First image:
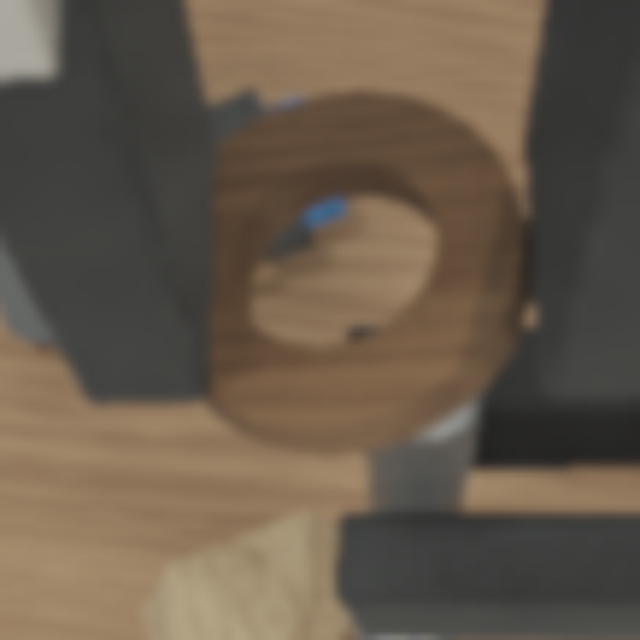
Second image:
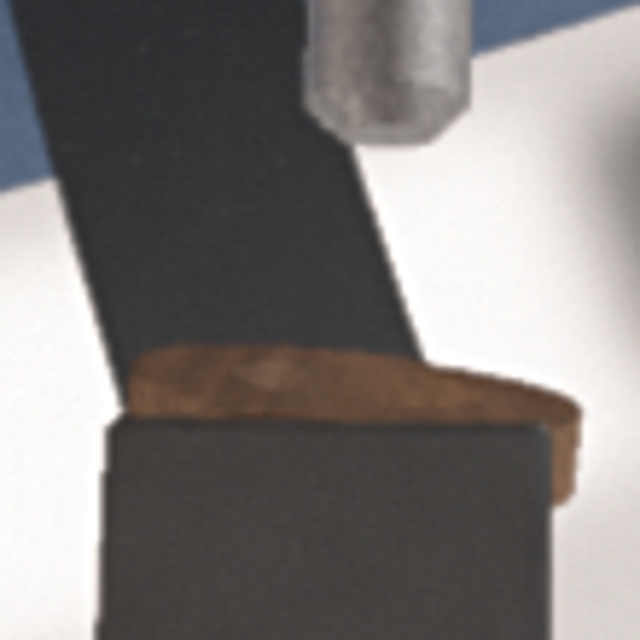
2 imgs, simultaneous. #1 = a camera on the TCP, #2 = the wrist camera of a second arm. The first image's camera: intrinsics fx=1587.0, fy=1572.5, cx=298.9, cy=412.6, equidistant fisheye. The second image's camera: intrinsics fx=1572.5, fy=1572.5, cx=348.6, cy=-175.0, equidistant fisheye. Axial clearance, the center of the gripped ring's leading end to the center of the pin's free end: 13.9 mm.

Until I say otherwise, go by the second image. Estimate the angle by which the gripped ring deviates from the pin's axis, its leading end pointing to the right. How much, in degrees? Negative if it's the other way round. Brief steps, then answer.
Leading end at (358, 383)
10 mm back along its center line: (340, 542)
If it were straight, that would be at (355, 548)
The difference has a component of 15.4 px to the left
At about 16.95 px/mm, that's 15.4 / 16.95 = 0.9 mm
Its rear end leans asin(0.9 / 10) = 5° that way, so its leading end points to the right
Answer: 5
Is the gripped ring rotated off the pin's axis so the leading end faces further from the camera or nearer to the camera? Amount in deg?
nearer, 14 deg
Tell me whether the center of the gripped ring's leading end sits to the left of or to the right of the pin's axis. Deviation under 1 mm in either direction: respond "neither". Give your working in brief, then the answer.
Leading end at (358, 383), pin at (388, 137)
Gap along the axis ≈ 13.9 mm
Pushed straight on, it lands at (361, 159)
Its miss has a component of 26.5 px to the left
Scale that way ≈ 16.74 px/mm
Offset = 26.5 / 16.74 = 1.6 mm
Answer: left
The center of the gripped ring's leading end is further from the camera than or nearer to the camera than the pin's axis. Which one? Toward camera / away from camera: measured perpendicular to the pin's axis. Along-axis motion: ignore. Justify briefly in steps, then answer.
The second image: leading end at (358, 383), pin at (388, 137)
The first image: leading end at (349, 285), pin at (424, 374)
Let g be the gap along the axis, d the offset away from the second image's camera, and s the offset to the right in the second image
s ≈ -1.6 mm
In the second image it looks 14.8 mm out along the axis: 0.97 g + 0.24 d = 14.8
In the first image it looks -5.8 mm across the axis (right is positive): -1.0 d + 0.03 s = -5.8
Solving: g = 13.8 mm, d = 5.8 mm
Answer: further
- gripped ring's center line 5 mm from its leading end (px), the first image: (331, 250)
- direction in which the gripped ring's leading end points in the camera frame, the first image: [0.28, 0.41, 0.87]
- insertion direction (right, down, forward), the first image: [0.05, 0.32, 0.95]
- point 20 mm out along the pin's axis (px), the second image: (384, 482)
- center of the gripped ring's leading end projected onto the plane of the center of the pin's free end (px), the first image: (353, 353)
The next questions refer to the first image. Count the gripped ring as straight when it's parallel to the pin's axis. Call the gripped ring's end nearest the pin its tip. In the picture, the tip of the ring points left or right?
right
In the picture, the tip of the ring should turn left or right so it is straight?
left
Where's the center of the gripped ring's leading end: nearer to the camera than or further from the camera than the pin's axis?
further
